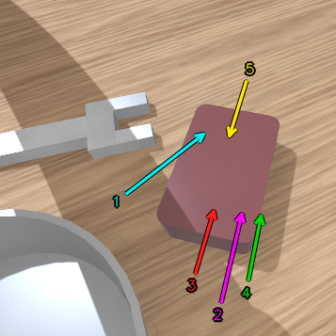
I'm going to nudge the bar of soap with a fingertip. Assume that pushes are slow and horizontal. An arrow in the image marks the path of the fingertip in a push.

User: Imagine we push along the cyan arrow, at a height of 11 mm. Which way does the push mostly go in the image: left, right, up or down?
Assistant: right

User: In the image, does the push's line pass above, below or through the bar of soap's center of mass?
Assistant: Above it

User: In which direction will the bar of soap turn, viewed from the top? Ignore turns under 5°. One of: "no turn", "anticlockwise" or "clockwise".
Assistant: clockwise
